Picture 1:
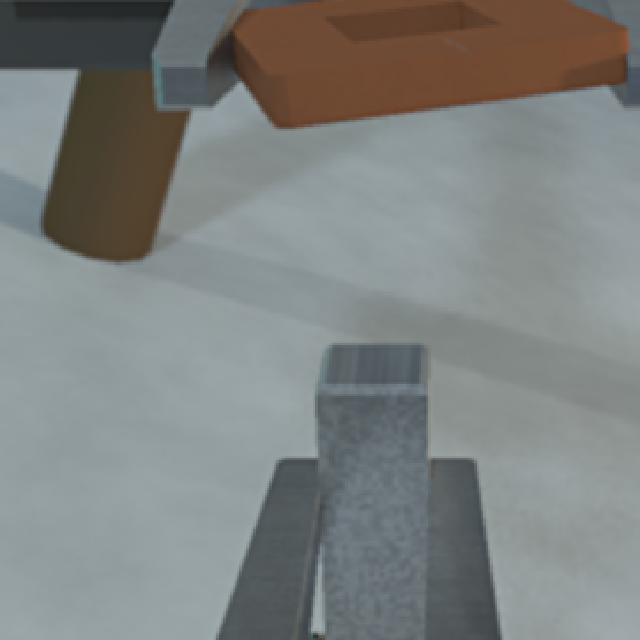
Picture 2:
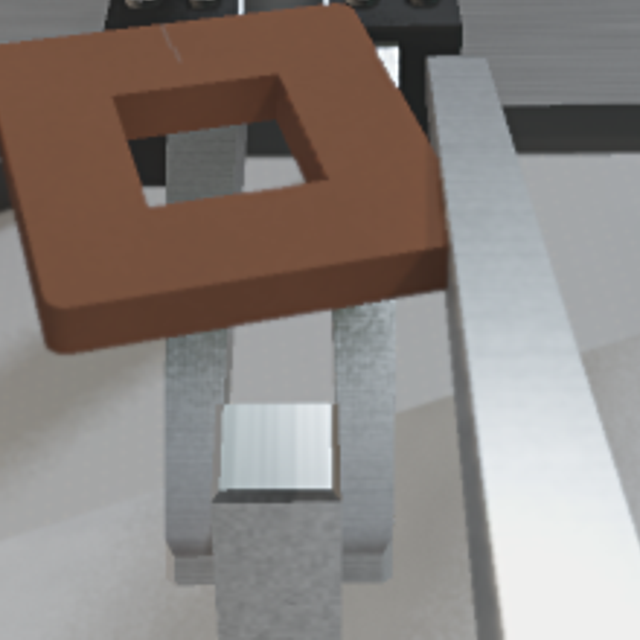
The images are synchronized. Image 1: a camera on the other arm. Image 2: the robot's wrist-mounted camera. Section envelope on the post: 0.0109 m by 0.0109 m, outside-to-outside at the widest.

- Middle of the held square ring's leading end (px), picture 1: (413, 69)
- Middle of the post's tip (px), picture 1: (374, 363)
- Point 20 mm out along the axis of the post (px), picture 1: (370, 171)
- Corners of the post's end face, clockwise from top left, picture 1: (331, 344), (422, 344), (420, 383), (323, 383)
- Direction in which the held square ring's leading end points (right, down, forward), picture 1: [0.06, 0.93, 0.37]
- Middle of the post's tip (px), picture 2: (276, 445)
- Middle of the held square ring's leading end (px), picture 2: (215, 183)
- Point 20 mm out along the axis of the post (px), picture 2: (271, 267)
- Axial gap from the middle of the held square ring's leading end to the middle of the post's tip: 29.5 mm
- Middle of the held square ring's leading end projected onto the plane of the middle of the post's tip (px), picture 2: (227, 455)
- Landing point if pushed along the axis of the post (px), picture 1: (416, 359)

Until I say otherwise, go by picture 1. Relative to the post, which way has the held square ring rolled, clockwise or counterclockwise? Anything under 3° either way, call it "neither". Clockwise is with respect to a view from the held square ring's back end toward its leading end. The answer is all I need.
Counterclockwise

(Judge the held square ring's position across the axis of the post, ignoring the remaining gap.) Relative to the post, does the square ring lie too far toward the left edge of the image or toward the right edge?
It lies too far toward the right edge.

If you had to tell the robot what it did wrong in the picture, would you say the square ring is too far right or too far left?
I'd say it's too far right.

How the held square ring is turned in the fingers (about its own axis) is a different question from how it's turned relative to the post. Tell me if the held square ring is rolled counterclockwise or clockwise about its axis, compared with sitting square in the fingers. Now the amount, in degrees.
16° counterclockwise
